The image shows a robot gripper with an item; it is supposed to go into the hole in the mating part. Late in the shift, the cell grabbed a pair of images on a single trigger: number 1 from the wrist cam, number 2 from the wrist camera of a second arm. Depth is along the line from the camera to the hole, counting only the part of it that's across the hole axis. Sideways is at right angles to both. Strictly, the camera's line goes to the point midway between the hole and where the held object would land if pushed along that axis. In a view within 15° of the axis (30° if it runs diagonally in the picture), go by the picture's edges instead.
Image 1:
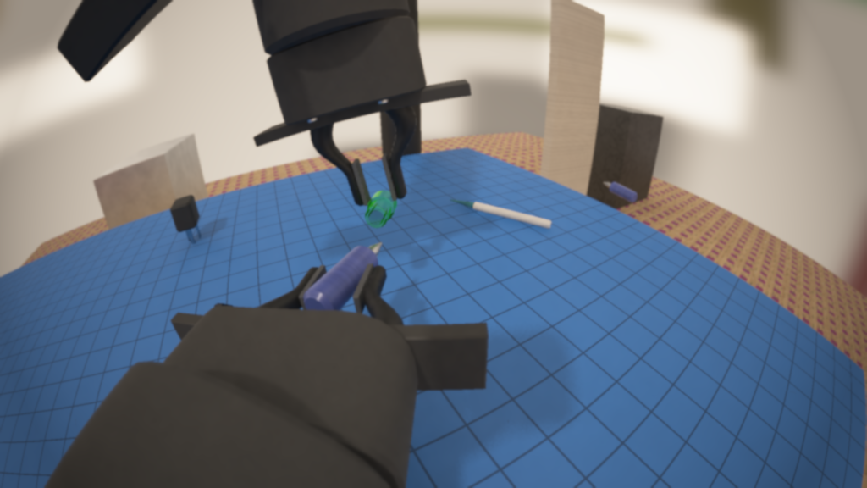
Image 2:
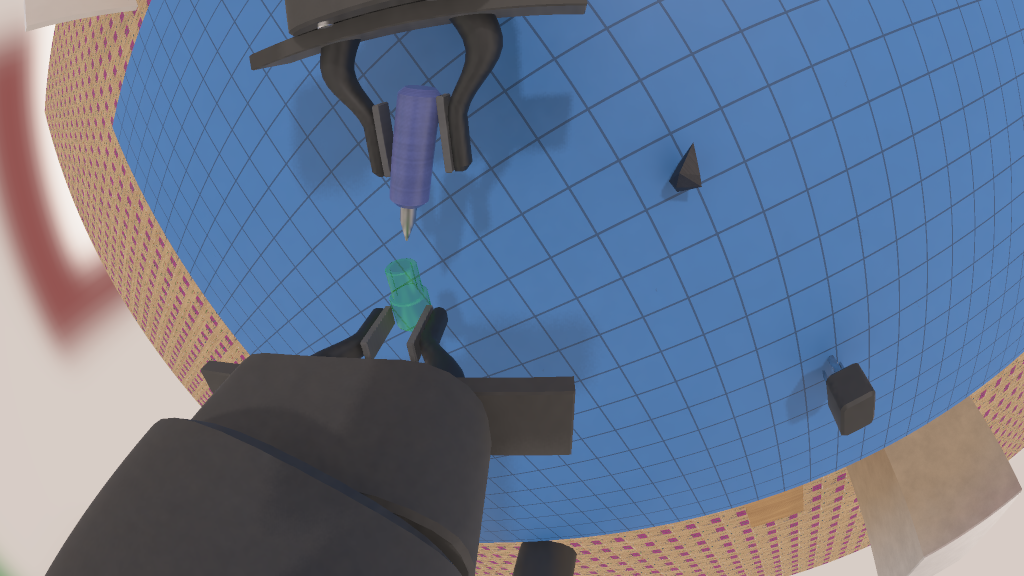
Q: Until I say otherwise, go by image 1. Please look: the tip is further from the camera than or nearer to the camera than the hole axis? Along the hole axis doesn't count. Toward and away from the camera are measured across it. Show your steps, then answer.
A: Image 1: tip at (381, 243), hole at (375, 217)
Image 2: tip at (406, 240), hole at (400, 266)
Let g be the gap along the axis, d the offset away from image 1's camera, and s the offset to the right in image 1
s ≈ 8.0 mm
In image 1 it looks 9.6 mm out along the axis: 0.41 g + 0.91 d - 0.06 s = 9.6
In image 2 it looks 8.6 mm out along the axis: 0.89 g + 0.21 d + 0.41 s = 8.6
Solving: g = 3.8 mm, d = 9.4 mm
So: further
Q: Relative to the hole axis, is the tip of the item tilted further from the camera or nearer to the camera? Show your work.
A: If it were straight, the item would be seen about 28° from end-on
It's seen about 38° from end-on
Its tail end leans 38 - 28 = 10° further from the camera, so its tip points nearer to the camera
So: nearer
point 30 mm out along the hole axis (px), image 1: (361, 243)
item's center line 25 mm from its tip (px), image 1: (356, 267)
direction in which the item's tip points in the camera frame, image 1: [0.31, -0.43, 0.85]
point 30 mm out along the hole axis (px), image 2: (380, 184)
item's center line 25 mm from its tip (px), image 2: (410, 177)
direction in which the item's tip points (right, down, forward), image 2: [-0.19, 0.79, 0.58]
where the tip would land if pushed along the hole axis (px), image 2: (408, 249)
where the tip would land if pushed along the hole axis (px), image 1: (382, 239)
